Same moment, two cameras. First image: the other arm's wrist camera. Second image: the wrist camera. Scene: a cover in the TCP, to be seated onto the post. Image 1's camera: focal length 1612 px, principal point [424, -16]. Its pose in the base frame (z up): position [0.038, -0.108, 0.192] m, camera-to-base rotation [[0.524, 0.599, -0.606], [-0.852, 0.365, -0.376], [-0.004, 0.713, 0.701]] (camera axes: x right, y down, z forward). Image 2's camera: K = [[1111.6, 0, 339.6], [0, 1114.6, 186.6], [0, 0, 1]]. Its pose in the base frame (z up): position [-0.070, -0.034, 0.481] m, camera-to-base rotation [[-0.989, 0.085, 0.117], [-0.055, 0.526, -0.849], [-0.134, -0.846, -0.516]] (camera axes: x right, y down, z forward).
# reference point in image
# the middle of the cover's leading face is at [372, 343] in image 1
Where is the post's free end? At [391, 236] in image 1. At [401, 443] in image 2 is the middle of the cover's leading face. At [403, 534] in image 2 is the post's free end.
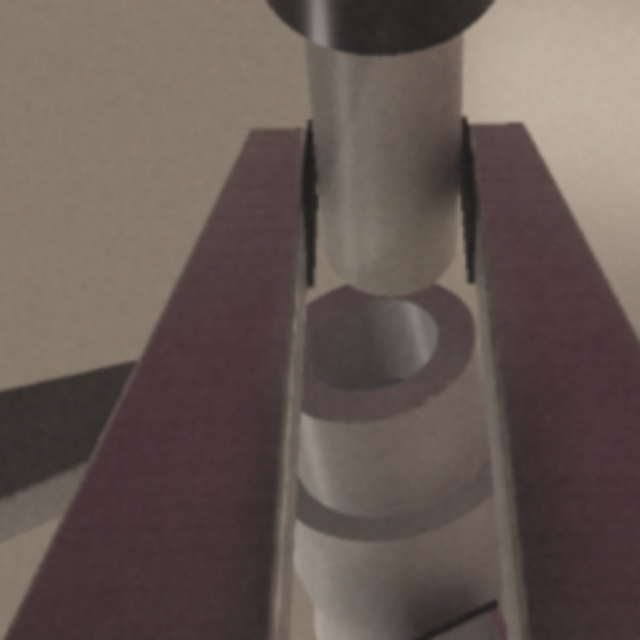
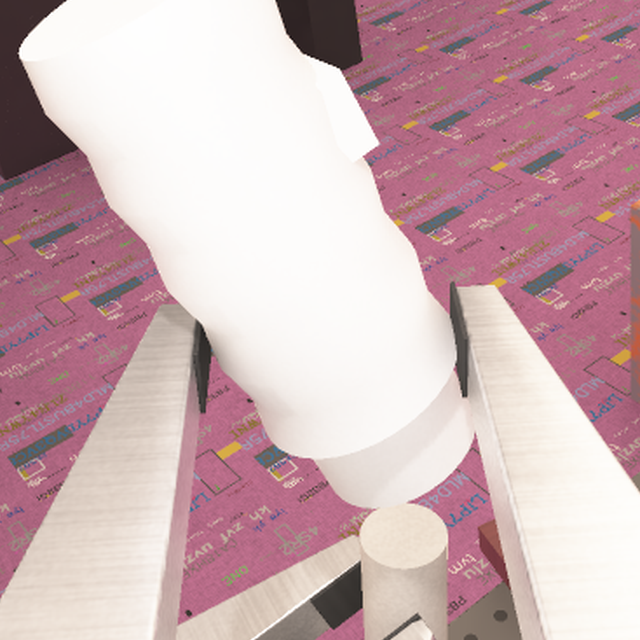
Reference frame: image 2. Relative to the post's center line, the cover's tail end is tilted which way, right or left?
Left
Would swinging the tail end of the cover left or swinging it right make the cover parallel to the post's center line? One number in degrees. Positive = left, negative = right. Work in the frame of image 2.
-24
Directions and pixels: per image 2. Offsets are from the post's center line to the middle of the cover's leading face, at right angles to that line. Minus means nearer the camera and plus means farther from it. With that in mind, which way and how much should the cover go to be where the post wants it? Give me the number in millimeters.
+3.0 mm
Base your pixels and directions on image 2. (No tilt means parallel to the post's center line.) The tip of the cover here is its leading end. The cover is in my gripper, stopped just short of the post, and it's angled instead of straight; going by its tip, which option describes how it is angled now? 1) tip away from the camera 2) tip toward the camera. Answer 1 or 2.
1
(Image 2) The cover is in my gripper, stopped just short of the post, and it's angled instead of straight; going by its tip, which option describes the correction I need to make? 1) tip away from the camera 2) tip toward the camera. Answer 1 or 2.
2
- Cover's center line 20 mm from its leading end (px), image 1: [401, 465]
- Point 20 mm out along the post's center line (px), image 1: [394, 323]
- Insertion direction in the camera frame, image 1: [0.00, -0.63, -0.77]
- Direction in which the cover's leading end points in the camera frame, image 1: [-0.17, -0.86, -0.48]
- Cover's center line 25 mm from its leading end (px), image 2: [329, 326]
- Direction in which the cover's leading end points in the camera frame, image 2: [0.44, 0.78, 0.44]
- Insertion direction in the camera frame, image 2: [0.04, 0.88, 0.47]
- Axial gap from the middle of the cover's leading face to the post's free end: 22.3 mm
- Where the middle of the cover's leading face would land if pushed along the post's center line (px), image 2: [404, 548]
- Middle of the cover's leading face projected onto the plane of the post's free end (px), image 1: [366, 248]
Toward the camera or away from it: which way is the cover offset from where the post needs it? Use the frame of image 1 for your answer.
Toward
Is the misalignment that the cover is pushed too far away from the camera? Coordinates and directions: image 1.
No
